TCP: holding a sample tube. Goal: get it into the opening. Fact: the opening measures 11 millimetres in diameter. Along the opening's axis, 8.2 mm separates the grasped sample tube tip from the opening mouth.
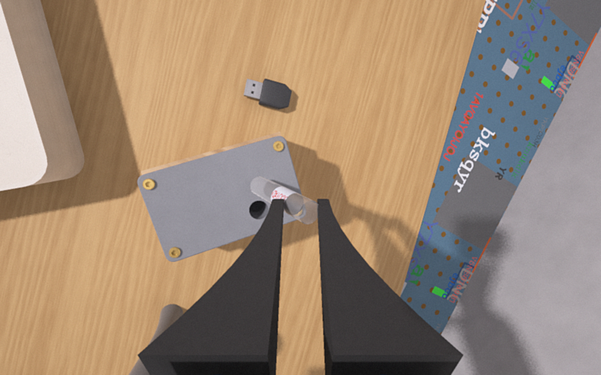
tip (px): (258, 185)
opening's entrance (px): (258, 209)
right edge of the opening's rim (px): (268, 209)
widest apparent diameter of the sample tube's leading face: 17 px
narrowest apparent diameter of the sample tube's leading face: 15 px
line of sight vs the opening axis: 12 degrees
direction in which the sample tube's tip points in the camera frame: [-0.54, -0.24, 0.81]
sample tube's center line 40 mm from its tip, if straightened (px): (267, 195)
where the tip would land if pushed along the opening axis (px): (256, 183)
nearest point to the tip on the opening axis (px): (260, 212)
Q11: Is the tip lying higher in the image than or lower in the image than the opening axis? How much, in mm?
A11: higher, 15 mm
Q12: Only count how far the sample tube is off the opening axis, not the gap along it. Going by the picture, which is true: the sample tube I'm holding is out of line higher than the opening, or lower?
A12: higher
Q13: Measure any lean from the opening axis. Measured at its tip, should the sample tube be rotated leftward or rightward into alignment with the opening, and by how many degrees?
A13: Rightward, 20°
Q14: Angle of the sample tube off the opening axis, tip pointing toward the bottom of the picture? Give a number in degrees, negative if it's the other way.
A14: -8
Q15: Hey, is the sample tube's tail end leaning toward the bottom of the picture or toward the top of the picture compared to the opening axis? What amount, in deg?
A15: down, 8 degrees
